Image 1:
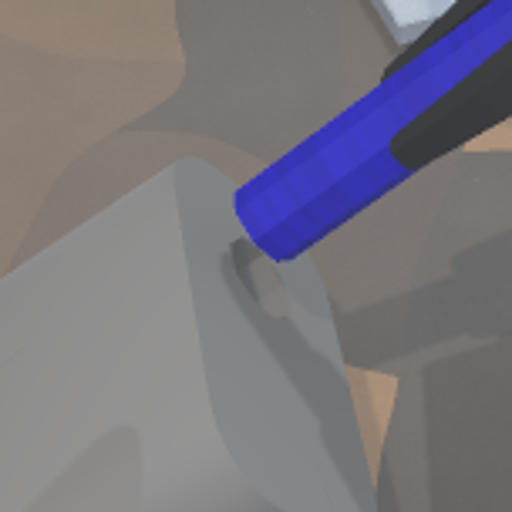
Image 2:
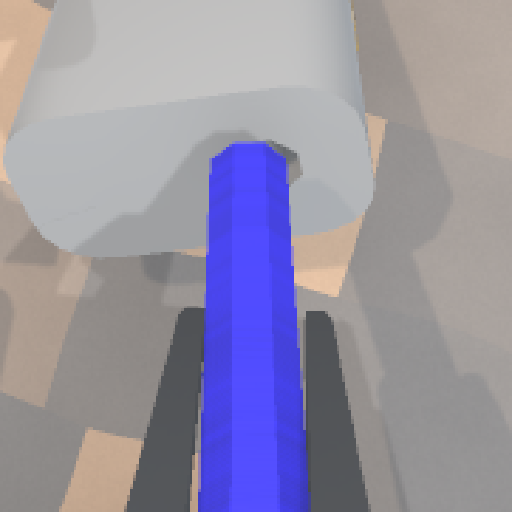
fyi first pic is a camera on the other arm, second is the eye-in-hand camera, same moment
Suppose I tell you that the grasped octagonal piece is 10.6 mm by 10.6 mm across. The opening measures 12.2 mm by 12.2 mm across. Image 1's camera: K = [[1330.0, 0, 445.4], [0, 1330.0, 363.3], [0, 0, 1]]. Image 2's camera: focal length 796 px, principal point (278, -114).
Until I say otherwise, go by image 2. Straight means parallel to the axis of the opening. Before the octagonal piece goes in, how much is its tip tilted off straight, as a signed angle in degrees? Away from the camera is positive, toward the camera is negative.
+2°

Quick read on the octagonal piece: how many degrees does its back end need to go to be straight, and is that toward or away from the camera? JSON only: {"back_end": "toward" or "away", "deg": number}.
{"back_end": "away", "deg": 2}

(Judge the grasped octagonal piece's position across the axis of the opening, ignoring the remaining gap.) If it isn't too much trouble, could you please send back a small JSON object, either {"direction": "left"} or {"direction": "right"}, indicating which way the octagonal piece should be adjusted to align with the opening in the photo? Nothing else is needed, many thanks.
{"direction": "right"}

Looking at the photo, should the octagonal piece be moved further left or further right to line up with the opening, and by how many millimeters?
Further right, 1.9 mm

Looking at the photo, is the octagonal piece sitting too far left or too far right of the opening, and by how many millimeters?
Too far left, 1.9 mm

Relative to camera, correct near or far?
Far

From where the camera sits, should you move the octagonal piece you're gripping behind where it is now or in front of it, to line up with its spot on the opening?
Behind

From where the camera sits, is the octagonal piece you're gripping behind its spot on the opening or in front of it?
In front

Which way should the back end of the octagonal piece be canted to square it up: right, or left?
It should be canted left.

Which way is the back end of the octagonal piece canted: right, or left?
It's canted right.
